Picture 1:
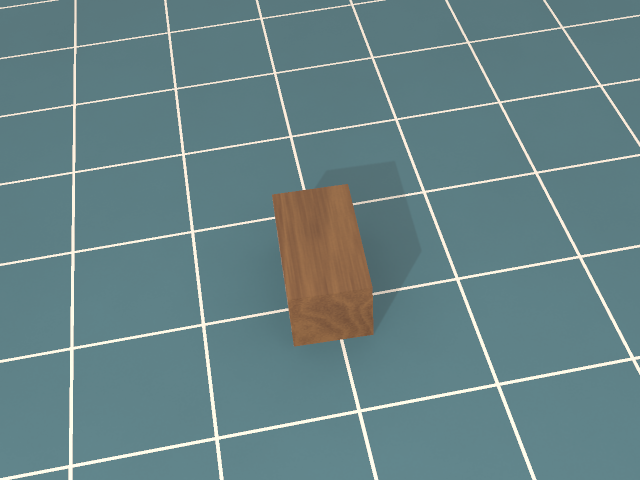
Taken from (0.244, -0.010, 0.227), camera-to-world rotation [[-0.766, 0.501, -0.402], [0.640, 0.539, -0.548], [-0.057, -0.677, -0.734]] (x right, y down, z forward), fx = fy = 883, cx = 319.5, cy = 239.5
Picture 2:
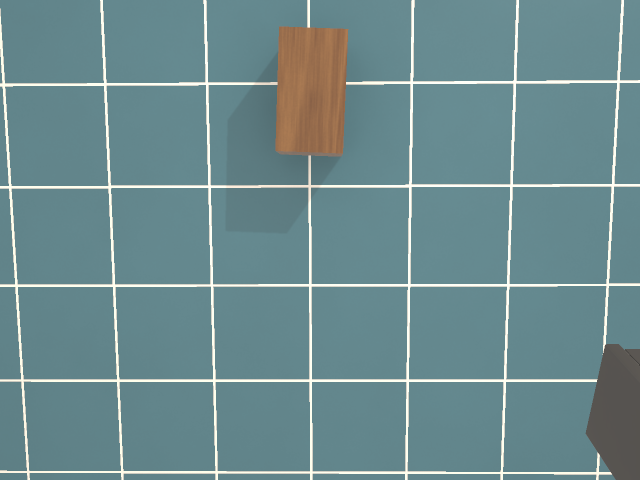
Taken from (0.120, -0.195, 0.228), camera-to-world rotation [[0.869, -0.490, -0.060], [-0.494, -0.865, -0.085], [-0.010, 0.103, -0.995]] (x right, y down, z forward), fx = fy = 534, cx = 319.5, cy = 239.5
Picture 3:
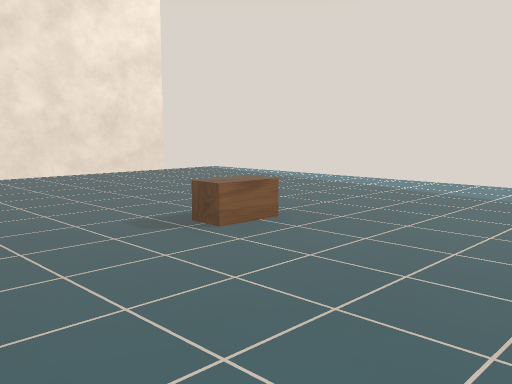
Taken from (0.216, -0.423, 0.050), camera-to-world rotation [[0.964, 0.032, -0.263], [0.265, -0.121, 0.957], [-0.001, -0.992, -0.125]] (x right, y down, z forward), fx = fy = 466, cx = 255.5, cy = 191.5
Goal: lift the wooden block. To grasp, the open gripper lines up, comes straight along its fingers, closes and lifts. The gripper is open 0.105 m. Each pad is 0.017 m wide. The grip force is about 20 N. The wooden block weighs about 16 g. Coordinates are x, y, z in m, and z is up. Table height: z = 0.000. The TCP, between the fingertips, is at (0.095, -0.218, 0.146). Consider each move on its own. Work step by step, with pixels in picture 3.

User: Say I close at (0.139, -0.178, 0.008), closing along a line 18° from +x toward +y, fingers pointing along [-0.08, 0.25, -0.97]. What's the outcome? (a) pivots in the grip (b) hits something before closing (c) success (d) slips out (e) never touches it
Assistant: Open fingertips: (143, 210) and (332, 209)
Their height above the table: 0.008 m
Way in: clear.
The fingers overlap it by 0.017 m from their tips.
They meet a corner or a slope.
That's too steep for friction to hold.
Answer: d

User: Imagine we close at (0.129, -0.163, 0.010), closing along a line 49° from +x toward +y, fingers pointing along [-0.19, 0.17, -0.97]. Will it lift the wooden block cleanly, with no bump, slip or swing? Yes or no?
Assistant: Open fingertips: (146, 210) and (300, 195)
Their height above the table: 0.010 m
Way in: clear.
The fingers overlap it by 0.017 m from their tips.
Width at the pads: 0.048 m
Once gripped, the pads press on it about 5° from head-on.
Weight: about 16 g
Center of mass: (236, 198)
The pads can hold that.
Answer: Yes
